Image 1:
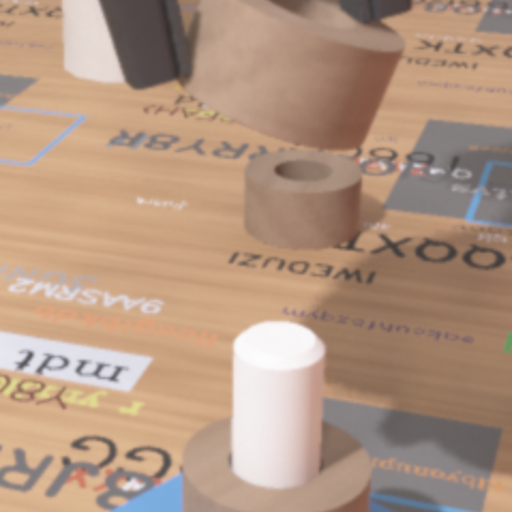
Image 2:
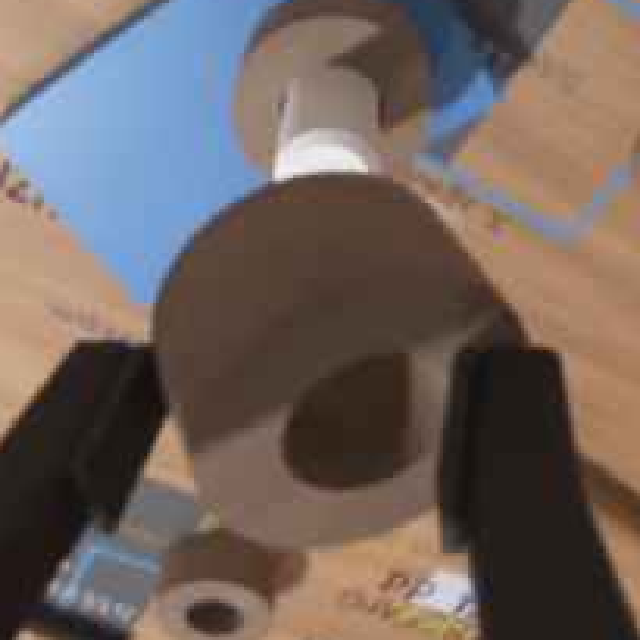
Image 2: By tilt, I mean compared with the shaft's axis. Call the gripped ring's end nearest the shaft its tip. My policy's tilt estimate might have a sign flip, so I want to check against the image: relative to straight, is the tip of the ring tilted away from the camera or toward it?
The tip is tilted toward the camera.
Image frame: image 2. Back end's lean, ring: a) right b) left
a
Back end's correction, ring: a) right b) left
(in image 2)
b
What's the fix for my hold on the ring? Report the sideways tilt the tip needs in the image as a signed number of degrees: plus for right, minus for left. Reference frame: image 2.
20°
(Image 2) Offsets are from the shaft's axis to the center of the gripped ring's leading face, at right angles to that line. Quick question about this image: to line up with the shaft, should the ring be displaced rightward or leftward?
It should be displaced rightward.
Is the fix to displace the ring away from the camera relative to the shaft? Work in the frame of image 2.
Yes
